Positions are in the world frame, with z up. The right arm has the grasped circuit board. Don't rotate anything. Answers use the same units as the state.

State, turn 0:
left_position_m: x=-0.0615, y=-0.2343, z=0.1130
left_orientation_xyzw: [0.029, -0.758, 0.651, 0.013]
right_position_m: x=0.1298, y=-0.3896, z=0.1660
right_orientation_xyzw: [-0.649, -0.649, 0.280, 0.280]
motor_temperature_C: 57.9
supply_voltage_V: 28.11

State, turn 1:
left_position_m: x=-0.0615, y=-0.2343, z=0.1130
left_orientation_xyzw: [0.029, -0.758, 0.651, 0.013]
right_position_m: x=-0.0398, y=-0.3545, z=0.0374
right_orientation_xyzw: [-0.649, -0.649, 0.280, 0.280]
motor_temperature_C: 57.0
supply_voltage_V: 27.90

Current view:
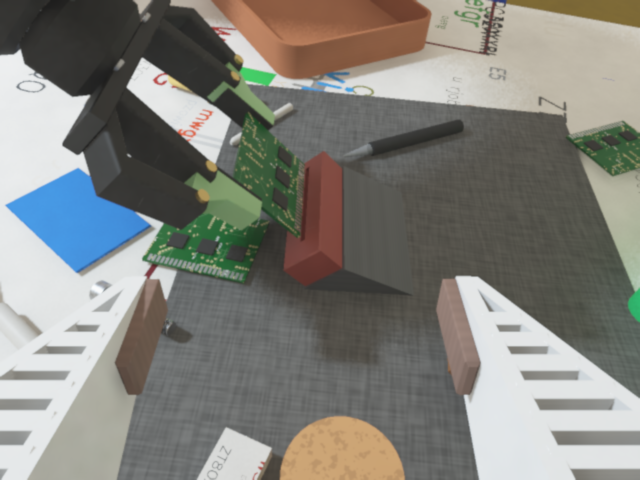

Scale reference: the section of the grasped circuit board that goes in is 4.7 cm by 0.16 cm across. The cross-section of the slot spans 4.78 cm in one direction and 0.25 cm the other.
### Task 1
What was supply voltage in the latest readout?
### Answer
27.90 V
